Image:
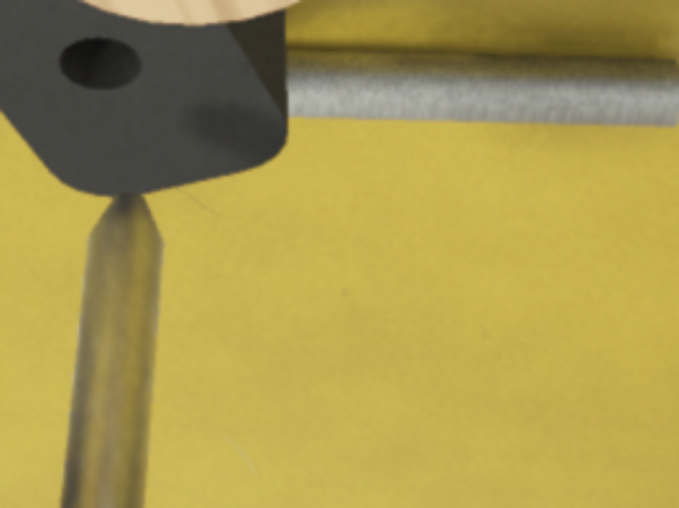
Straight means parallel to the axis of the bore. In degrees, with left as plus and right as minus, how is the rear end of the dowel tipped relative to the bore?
+2.1°
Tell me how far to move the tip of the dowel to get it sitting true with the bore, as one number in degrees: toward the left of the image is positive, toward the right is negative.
2.1°
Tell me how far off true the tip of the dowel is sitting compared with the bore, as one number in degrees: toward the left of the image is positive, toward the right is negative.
-2.1°
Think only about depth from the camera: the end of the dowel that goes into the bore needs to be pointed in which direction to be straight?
Away from the camera
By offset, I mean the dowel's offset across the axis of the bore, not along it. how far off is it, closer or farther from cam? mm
farther, 3.9 mm
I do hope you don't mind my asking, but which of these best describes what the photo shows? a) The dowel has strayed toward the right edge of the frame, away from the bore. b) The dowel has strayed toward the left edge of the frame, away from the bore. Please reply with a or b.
a
